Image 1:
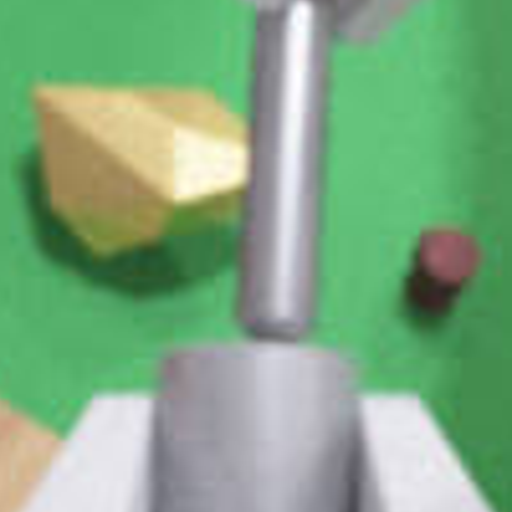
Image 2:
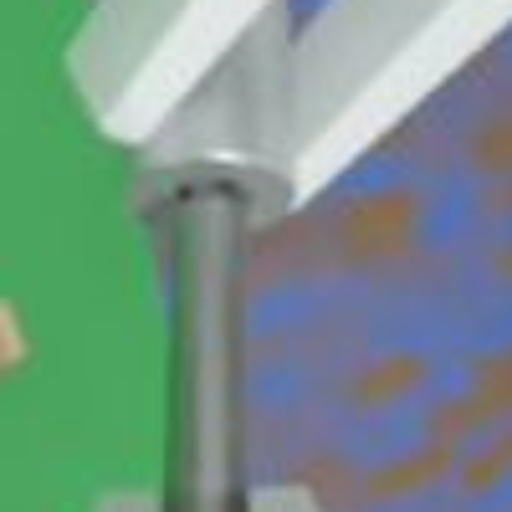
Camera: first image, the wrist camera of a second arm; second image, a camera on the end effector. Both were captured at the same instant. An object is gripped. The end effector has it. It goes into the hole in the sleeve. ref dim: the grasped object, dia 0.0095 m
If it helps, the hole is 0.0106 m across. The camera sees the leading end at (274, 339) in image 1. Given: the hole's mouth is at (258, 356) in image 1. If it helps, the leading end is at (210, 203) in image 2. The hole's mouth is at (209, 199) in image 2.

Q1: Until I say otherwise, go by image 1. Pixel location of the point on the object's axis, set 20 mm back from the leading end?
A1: (285, 164)
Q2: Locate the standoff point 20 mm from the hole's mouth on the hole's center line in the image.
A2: (262, 181)
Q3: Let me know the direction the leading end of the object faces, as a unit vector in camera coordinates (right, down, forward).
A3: [-0.07, 0.96, -0.29]
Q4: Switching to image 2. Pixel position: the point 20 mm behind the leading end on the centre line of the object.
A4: (208, 354)
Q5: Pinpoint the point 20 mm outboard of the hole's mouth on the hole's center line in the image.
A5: (213, 348)
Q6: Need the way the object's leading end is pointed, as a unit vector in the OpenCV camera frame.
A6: [0.01, -0.90, 0.43]
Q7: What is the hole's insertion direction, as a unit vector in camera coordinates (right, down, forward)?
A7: [-0.02, -0.91, 0.41]
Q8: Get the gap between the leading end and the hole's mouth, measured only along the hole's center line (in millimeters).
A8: 1.7
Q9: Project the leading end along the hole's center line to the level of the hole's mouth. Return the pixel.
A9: (209, 191)
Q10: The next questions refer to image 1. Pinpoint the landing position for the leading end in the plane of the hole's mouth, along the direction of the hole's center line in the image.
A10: (274, 355)
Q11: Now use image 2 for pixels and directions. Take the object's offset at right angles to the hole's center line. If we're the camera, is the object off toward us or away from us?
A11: toward us
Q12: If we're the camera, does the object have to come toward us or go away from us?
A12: away from us
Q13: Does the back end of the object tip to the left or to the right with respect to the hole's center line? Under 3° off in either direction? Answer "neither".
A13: neither
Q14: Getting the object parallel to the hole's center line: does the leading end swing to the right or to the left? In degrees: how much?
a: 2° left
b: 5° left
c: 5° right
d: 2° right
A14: a
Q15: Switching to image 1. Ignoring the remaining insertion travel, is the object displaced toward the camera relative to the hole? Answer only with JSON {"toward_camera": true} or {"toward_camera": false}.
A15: {"toward_camera": true}
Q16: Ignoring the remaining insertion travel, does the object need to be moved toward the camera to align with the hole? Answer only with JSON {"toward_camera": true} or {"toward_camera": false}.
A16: {"toward_camera": false}
